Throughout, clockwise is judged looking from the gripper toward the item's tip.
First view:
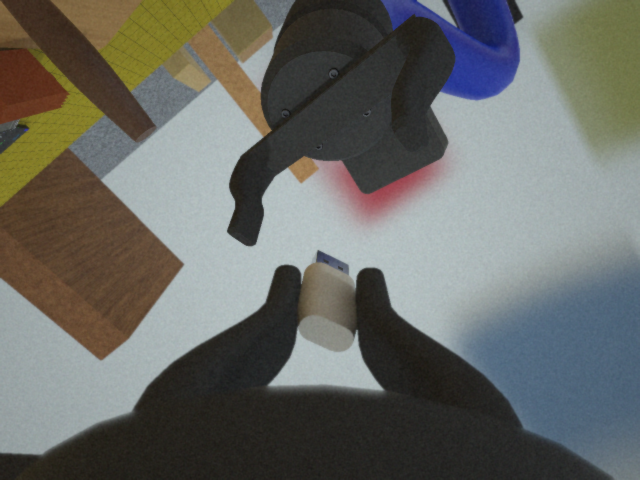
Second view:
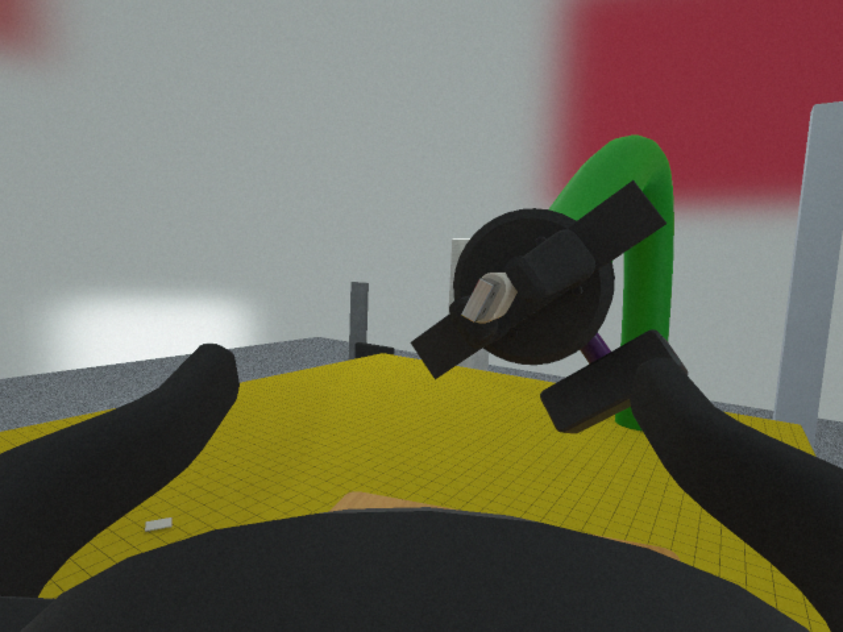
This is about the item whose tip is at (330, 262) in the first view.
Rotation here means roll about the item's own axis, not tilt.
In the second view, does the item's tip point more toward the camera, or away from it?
Toward
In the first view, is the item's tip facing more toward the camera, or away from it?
Away
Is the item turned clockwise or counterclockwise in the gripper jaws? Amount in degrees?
27° clockwise
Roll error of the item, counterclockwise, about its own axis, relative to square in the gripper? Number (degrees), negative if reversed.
-27
